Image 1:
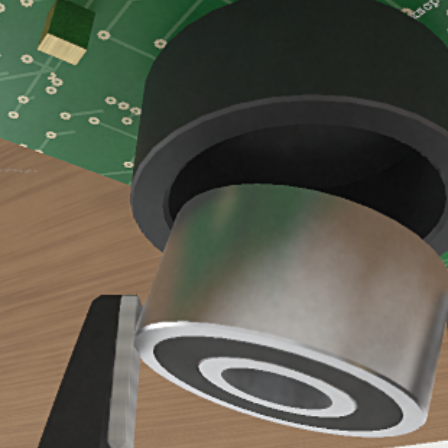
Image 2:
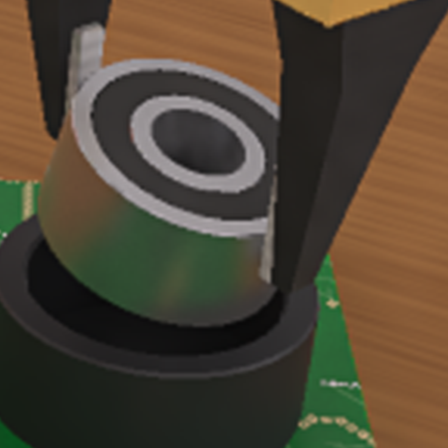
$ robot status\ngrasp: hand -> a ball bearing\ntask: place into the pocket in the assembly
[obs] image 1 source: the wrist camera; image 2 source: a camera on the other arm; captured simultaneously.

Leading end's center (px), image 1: (310, 266)
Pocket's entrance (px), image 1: (307, 215)
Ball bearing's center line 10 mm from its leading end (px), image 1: (289, 342)
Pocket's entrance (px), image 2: (156, 277)
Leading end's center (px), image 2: (160, 230)
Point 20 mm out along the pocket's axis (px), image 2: (173, 145)
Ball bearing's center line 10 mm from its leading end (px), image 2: (184, 175)
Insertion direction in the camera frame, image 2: [-0.10, 0.92, 0.39]
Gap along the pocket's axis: 7.2 mm
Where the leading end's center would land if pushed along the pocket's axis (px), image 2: (154, 277)
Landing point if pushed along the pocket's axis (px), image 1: (309, 215)
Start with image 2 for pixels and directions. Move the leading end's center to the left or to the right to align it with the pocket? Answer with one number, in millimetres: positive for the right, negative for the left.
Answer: 0.2
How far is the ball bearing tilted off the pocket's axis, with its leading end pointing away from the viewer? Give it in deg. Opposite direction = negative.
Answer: 9
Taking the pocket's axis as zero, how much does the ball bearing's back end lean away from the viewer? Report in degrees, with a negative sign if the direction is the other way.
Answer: -9
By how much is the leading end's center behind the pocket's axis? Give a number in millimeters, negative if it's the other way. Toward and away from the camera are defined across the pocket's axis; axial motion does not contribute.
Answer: 0.0
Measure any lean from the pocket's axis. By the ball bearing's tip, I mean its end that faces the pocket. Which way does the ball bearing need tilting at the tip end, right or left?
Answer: Right
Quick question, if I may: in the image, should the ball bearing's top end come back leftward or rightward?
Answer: It should come back 12° leftward.
